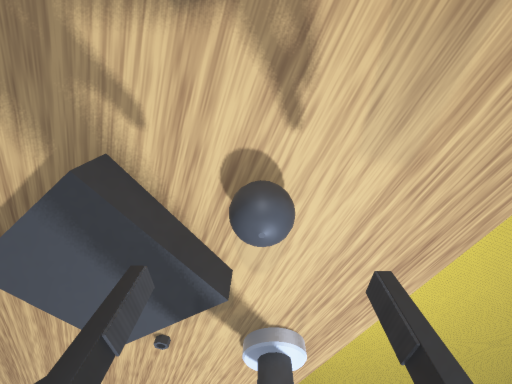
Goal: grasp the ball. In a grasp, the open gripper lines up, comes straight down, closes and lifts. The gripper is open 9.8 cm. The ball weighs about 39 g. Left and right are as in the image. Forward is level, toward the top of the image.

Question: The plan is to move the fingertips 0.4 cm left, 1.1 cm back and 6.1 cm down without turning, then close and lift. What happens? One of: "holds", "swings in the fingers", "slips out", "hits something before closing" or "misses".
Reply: holds

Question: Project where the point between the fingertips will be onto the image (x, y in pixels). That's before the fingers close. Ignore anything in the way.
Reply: [254, 217]

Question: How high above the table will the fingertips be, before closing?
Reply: 3.0 cm

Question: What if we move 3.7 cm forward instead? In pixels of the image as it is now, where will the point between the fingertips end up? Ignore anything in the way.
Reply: [259, 212]
